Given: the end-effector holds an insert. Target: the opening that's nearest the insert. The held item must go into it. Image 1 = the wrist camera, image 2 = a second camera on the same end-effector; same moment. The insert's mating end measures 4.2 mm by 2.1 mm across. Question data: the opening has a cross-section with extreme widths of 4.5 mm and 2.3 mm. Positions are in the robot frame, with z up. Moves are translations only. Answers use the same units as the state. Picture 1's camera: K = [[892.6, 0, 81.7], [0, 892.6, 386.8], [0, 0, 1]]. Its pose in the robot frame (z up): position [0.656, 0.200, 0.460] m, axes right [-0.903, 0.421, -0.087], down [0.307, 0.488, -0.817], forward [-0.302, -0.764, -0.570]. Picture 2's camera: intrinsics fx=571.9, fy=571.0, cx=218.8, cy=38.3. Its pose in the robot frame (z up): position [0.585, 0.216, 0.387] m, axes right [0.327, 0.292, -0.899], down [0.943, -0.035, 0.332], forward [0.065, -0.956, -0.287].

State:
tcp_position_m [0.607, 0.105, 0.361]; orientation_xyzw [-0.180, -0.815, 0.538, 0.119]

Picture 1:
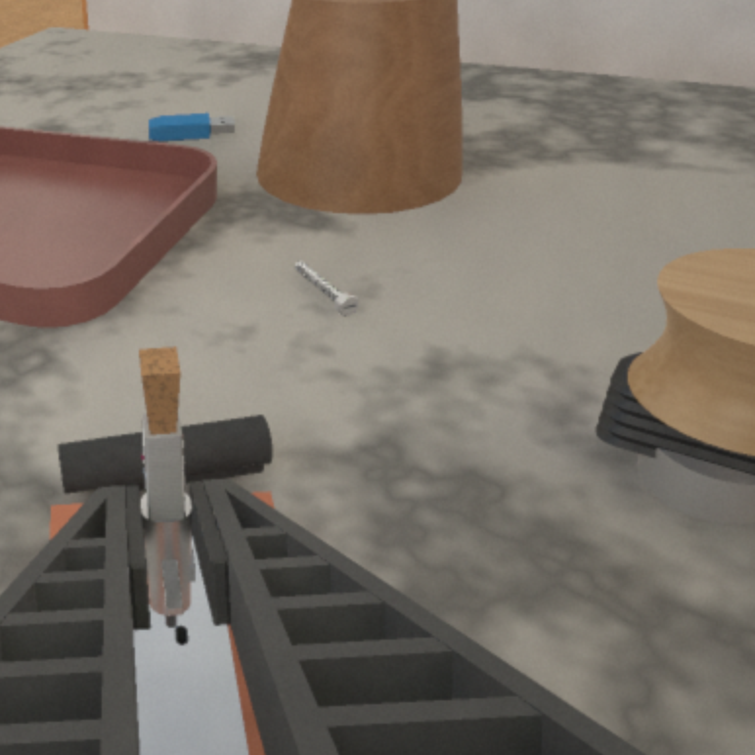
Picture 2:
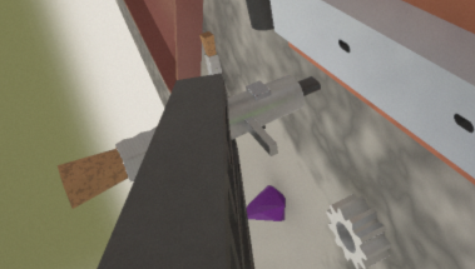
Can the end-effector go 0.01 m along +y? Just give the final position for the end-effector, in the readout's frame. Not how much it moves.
[0.607, 0.115, 0.361]
